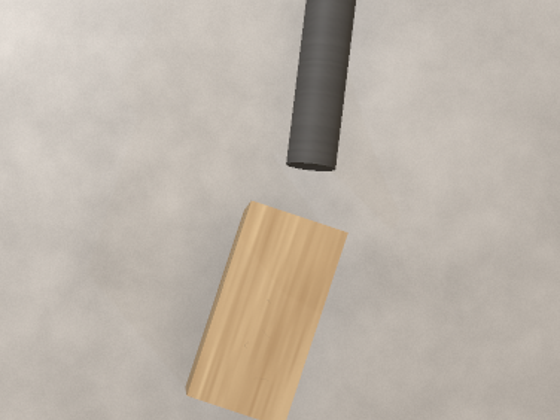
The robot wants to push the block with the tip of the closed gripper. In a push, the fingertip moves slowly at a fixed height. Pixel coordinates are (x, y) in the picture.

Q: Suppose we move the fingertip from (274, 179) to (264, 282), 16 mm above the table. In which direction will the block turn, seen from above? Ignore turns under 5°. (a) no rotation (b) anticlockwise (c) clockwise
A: a
